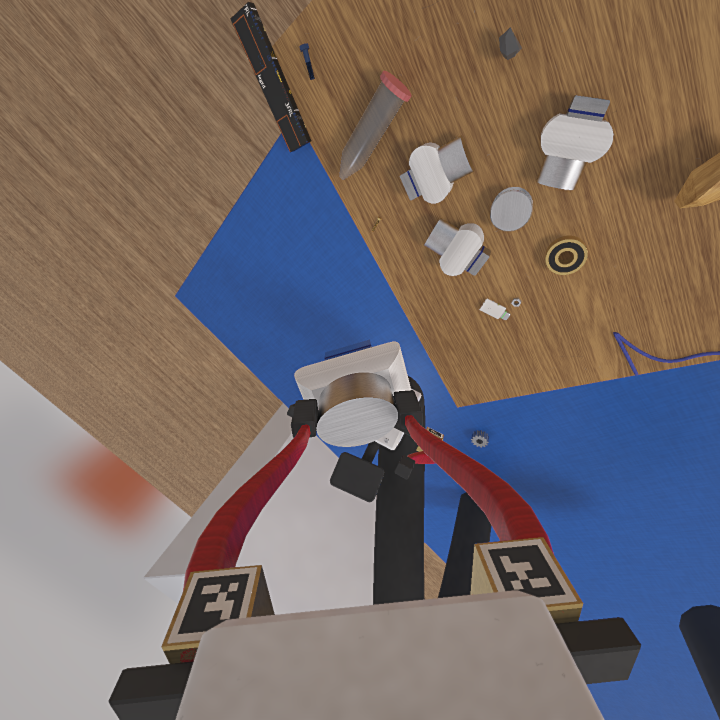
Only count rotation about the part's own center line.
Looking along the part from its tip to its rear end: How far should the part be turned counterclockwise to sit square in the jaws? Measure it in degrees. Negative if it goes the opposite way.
11.9
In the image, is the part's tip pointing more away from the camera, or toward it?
Away
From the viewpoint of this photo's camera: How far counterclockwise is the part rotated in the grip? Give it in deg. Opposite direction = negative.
11.9
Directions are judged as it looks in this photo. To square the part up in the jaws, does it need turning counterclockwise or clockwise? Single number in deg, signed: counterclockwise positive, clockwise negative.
-11.9
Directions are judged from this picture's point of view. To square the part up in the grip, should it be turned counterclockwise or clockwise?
Clockwise
